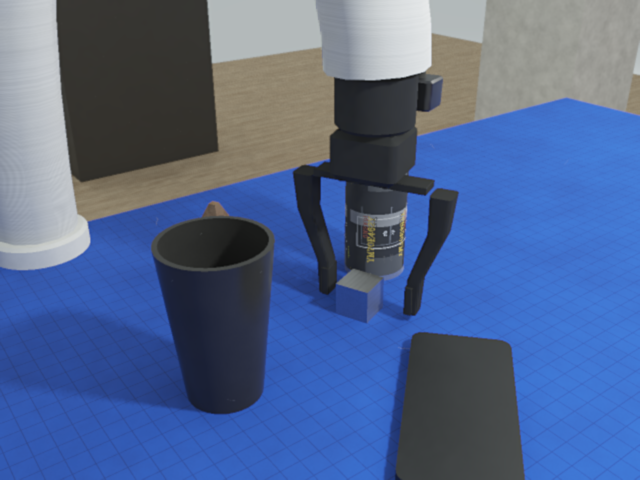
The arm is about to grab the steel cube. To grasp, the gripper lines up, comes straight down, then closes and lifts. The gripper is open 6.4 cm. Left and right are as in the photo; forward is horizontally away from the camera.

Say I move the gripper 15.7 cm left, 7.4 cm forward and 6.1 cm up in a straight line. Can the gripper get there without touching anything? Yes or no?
No
